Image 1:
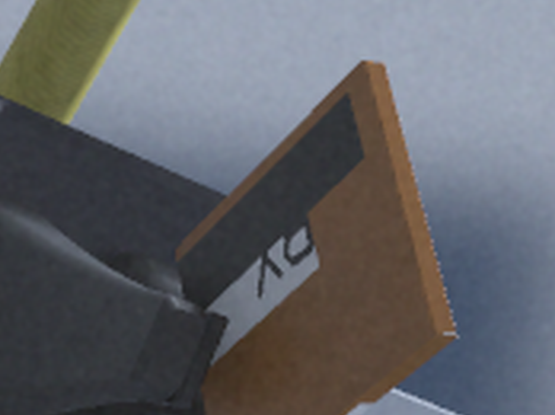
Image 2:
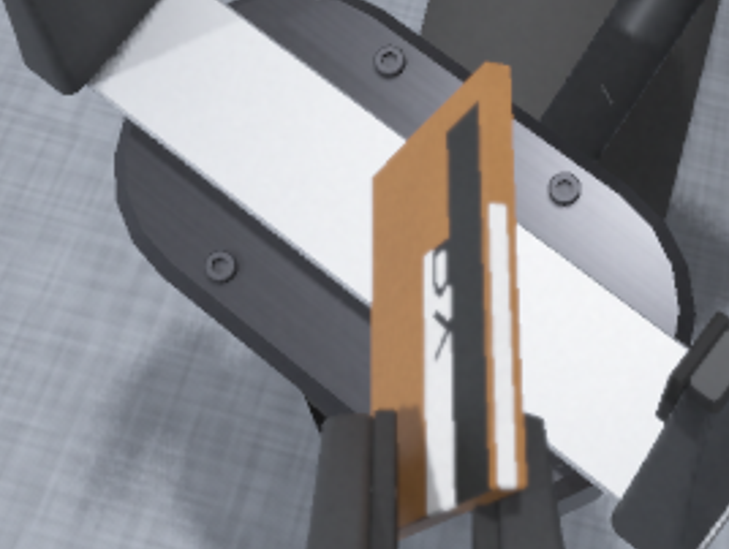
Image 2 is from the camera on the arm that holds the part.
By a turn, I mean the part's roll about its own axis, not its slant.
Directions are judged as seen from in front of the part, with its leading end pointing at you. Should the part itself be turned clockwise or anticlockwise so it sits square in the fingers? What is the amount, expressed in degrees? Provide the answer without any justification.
23° clockwise
